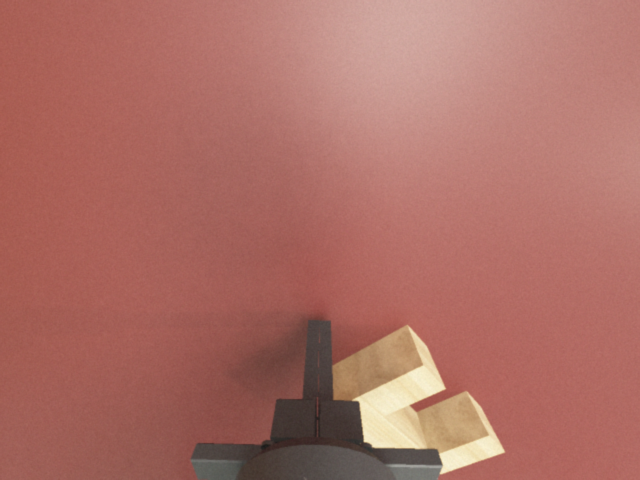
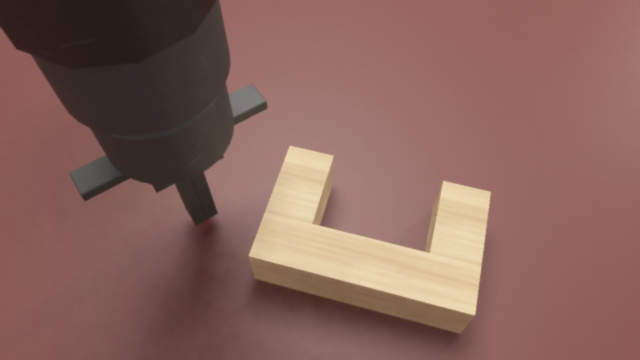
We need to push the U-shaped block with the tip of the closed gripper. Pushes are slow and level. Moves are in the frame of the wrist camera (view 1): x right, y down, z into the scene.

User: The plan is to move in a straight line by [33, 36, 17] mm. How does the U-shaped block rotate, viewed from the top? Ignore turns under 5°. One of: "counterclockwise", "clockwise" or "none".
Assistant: none

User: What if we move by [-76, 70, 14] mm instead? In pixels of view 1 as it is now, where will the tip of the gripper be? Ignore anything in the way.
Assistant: [209, 420]
